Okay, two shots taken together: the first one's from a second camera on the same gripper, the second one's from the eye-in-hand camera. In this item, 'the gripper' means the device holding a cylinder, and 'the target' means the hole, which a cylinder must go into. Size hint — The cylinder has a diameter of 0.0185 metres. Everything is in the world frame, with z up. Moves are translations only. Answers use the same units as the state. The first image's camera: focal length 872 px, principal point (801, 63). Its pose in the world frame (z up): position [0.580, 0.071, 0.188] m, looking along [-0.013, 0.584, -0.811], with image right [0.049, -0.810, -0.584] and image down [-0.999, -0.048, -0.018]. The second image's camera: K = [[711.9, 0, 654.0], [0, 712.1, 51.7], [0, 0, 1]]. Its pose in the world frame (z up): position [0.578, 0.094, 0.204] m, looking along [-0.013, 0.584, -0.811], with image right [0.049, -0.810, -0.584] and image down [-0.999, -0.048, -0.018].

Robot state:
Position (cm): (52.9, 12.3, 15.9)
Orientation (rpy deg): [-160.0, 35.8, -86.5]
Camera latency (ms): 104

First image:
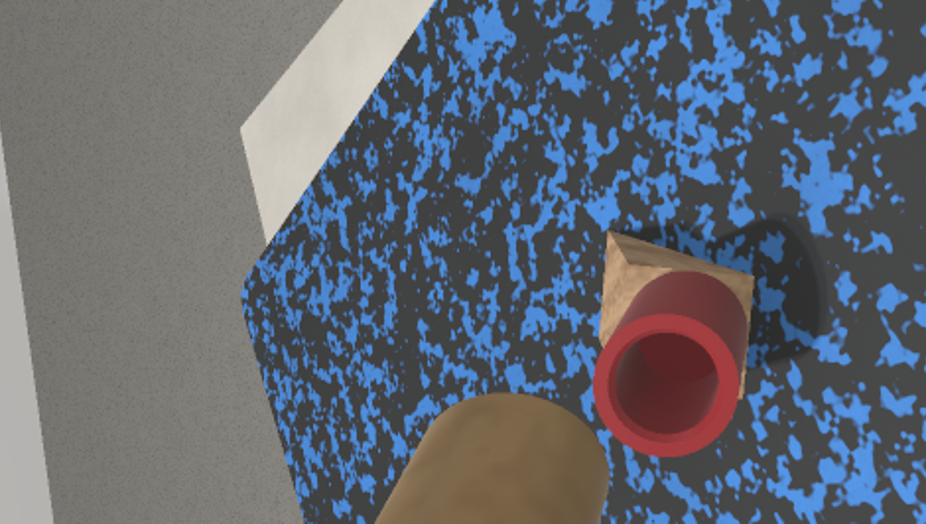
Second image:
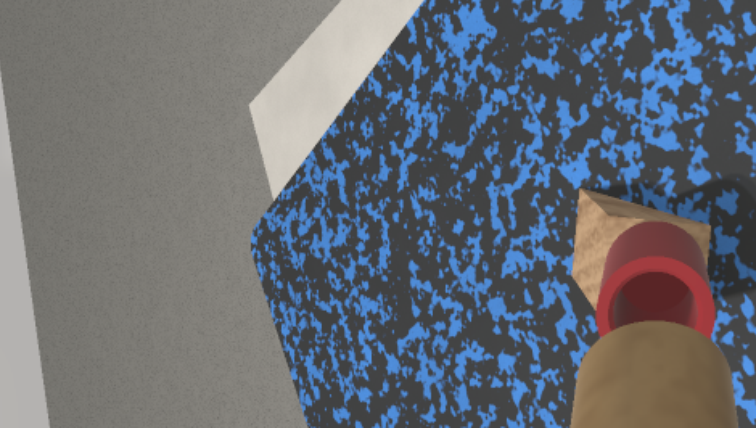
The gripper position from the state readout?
(52.9, 12.3, 15.9)
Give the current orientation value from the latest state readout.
[-160.0, 35.8, -86.5]
